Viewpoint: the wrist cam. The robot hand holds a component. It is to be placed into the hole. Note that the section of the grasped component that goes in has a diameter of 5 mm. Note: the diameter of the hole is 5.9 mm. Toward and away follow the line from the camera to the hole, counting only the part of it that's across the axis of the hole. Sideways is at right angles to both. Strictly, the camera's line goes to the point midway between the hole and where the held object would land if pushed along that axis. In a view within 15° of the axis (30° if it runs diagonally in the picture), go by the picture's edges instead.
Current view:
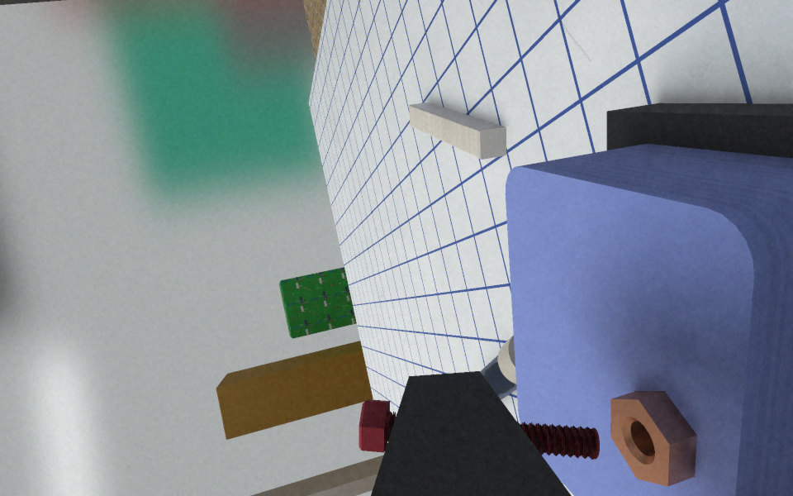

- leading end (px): (595, 443)
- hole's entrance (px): (637, 440)
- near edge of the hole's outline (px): (646, 437)
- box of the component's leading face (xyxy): [591, 427, 600, 459]
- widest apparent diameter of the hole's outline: 39 px
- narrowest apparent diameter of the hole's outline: 19 px
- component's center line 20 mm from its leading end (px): (470, 432)
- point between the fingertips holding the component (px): (446, 410)
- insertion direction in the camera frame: [0.95, -0.20, 0.25]
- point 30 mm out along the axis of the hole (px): (476, 495)
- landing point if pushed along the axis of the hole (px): (645, 427)
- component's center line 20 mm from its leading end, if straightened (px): (482, 481)
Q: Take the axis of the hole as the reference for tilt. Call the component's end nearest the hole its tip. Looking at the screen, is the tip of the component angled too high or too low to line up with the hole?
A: Too low
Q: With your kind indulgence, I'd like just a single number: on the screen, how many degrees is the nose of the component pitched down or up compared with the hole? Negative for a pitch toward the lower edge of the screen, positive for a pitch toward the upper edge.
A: -22°
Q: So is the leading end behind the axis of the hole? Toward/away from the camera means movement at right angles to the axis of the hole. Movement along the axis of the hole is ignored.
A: no
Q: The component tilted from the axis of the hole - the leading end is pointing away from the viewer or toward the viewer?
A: toward
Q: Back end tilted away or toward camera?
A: away
